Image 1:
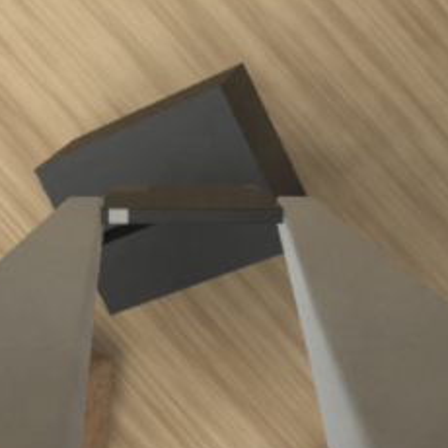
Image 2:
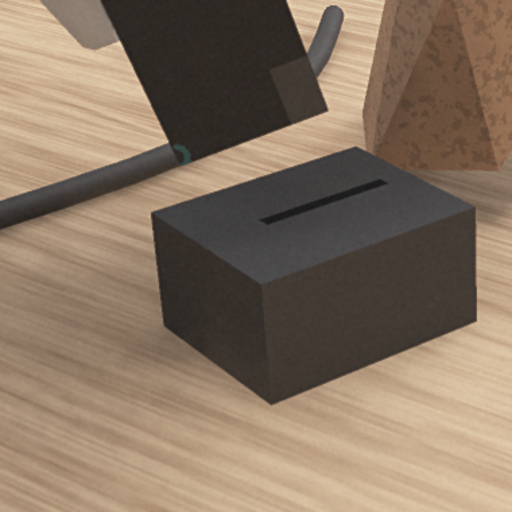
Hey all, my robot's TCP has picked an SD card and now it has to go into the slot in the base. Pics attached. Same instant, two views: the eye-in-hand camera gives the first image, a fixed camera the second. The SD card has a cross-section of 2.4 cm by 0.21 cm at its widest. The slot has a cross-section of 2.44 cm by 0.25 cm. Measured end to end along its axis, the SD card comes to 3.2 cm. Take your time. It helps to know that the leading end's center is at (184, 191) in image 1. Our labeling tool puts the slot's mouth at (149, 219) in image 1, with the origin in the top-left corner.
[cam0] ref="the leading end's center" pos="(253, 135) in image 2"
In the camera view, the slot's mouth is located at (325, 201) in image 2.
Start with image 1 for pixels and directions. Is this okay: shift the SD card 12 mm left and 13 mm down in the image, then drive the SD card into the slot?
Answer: No. Swing the SD card's rear end 16° left and 14° down in the image, pivoting on its leading end. Twist it 26° counterclockwise, as seen from its rear end. Then make that move, and slide it straight in.

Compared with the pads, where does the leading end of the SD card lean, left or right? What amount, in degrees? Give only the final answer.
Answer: 0°
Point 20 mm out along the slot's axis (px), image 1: (116, 261)
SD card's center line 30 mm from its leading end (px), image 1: (191, 214)
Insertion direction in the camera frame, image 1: [0.28, -0.30, 0.91]
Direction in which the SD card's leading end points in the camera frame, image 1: [0.00, -0.06, 1.00]
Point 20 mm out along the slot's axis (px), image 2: (318, 87)
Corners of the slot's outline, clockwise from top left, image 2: (258, 219), (380, 178), (389, 183), (267, 224)
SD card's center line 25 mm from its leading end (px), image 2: (197, 4)
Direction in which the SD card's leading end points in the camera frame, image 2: [0.25, 0.66, 0.70]
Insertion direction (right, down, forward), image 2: [0.03, 0.87, 0.49]
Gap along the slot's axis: 18 mm
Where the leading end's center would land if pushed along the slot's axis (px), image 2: (262, 243)
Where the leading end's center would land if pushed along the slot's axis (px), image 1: (210, 158)
